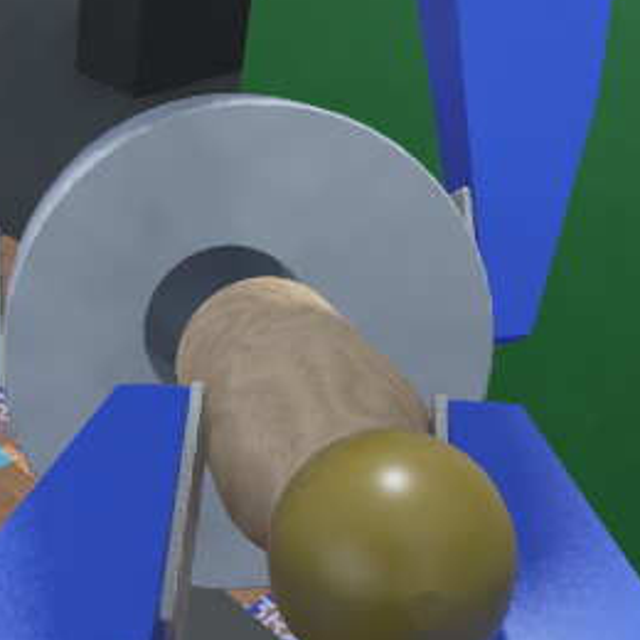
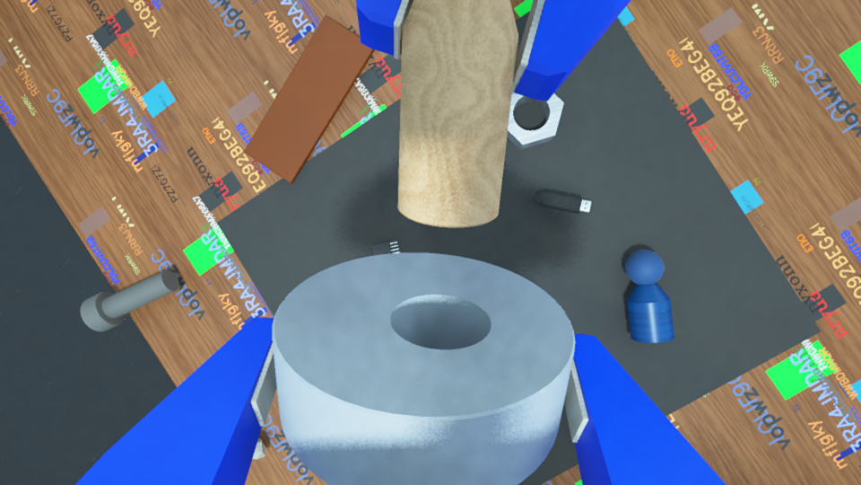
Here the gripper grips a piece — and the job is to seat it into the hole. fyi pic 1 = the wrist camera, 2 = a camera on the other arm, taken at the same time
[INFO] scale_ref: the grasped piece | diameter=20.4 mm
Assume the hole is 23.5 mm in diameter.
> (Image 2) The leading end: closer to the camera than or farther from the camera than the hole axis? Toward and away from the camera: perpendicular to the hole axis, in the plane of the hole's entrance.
closer

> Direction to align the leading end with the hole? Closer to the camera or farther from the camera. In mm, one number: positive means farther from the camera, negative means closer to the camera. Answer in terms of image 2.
+2

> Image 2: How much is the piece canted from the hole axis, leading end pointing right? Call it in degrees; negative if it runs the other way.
0
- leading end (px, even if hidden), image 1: (263, 362)
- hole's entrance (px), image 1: (228, 329)
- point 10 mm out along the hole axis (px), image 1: (239, 346)
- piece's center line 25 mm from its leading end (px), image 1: (307, 428)
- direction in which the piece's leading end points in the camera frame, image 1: [-0.18, -0.11, 0.98]
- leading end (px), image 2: (447, 210)
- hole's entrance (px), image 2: (440, 319)
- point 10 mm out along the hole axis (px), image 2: (443, 281)
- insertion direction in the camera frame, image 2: [-0.05, 0.92, 0.38]
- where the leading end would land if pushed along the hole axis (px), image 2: (439, 325)
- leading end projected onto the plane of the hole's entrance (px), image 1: (229, 311)

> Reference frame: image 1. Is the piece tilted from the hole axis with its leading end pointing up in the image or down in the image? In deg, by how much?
0°
